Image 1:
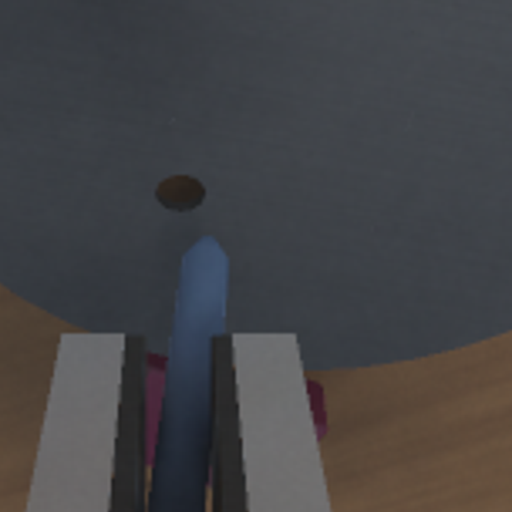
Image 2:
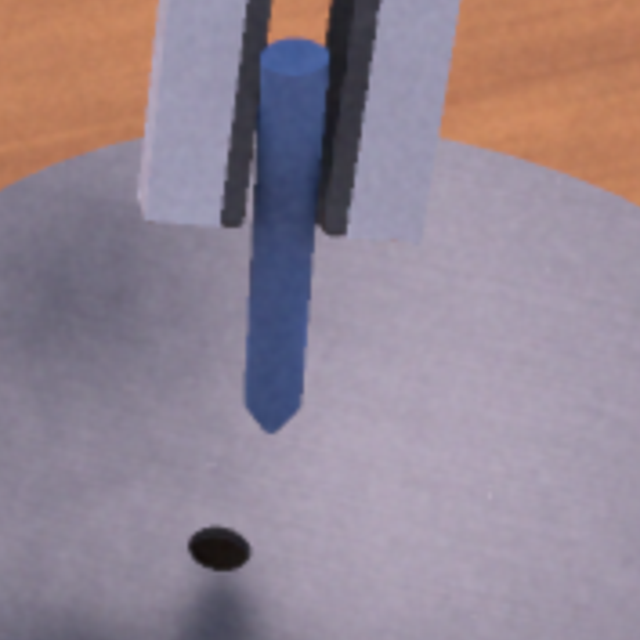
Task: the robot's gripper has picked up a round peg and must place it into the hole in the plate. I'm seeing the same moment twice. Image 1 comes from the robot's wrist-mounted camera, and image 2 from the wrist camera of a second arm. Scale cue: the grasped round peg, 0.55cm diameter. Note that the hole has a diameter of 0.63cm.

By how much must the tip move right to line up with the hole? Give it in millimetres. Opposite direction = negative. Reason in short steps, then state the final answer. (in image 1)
Tip at (208, 240), hole at (180, 193)
Gap along the axis ≈ 11.9 mm
Pushed straight in, it lands at (206, 164)
Its miss has a component of 26.5 px right
Scale that way ≈ 7.99 px/mm
Offset = 26.5 / 7.99 = 3.3 mm
Answer: -3.3
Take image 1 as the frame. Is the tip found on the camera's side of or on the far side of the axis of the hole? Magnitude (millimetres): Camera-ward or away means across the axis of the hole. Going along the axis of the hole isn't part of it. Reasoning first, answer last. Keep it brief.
Image 1: tip at (208, 240), hole at (180, 193)
Image 2: tip at (271, 427), hole at (219, 548)
Let g be the gap along the axis, d the offset away from image 1's camera, and s the offset to the right in image 1
s ≈ 3.3 mm
In image 1 it looks 5.2 mm out along the axis: 0.72 g + 0.69 d - 0.01 s = 5.2
In image 2 it looks 12.3 mm out along the axis: 0.72 g - 0.68 d + 0.11 s = 12.3
Solving: g = 12.0 mm, d = -4.9 mm
Answer: camera's side, 4.9 mm
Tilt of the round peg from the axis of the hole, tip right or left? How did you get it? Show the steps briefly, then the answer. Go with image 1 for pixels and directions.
Tip at (208, 240)
30 mm back along its center line: (178, 486)
If it were straight, that would be at (214, 488)
The difference has a component of 36.1 px left
At about 10.42 px/mm, that's 36.1 / 10.42 = 3.5 mm
Its rear end leans asin(3.5 / 30) = 7° that way, so its tip points right
Answer: right
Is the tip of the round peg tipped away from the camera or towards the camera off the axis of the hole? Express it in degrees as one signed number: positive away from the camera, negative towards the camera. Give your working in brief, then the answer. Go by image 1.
If it were straight, the round peg would be seen about 48° from end-on
It's seen about 48° from end-on
Its rear end leans 48 - 48 = 0°
Answer: 0
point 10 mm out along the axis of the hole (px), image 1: (180, 257)
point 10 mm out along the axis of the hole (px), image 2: (234, 473)
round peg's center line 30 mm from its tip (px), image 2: (288, 156)
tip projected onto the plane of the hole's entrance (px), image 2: (251, 517)
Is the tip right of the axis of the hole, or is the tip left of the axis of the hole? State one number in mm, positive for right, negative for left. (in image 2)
2.5
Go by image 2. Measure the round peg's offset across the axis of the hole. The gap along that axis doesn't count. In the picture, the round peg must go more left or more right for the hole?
More left
